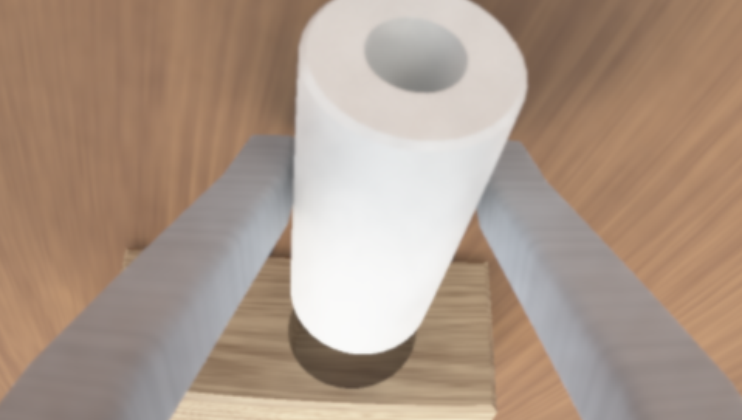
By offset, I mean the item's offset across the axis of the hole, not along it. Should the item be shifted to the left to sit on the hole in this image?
Yes
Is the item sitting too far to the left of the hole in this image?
No
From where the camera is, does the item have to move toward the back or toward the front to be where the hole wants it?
front
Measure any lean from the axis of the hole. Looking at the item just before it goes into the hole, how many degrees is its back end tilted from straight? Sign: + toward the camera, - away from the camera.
+3°
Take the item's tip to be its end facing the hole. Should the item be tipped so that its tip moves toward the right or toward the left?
Its tip should move toward the right.
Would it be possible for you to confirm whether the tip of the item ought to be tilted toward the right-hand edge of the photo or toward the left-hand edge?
It ought to be tilted toward the right-hand edge.
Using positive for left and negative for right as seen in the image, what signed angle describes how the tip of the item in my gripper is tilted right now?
6°
